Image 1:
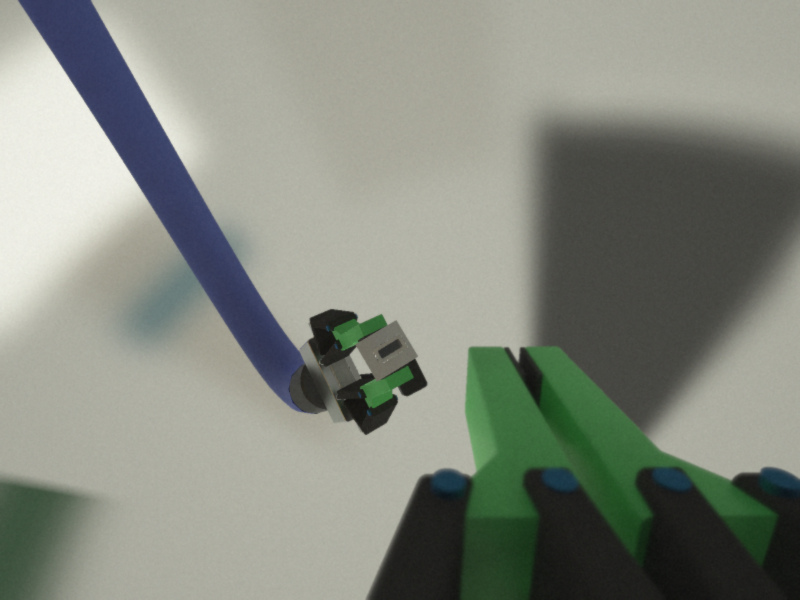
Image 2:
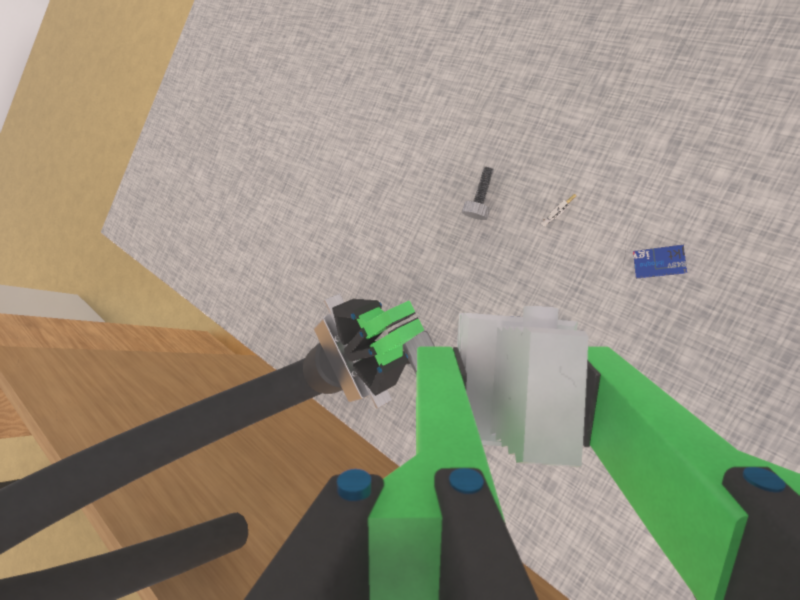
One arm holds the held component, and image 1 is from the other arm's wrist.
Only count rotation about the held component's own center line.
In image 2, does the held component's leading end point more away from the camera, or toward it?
away
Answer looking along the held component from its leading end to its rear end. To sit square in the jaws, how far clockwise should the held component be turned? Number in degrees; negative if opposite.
4
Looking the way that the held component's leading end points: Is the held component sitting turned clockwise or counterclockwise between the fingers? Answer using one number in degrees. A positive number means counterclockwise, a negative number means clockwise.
-4
